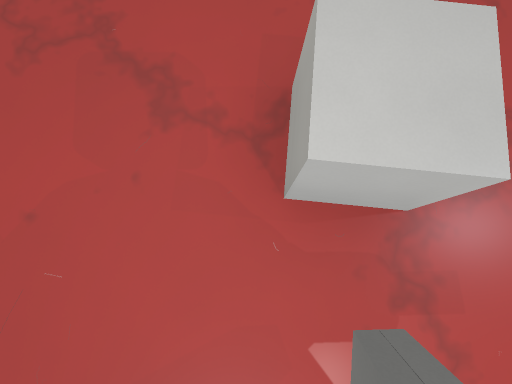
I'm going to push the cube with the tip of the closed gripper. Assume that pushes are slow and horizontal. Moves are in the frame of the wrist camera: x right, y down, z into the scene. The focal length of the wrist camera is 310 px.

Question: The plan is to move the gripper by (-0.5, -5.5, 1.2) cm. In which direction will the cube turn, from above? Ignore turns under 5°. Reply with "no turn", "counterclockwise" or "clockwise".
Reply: clockwise
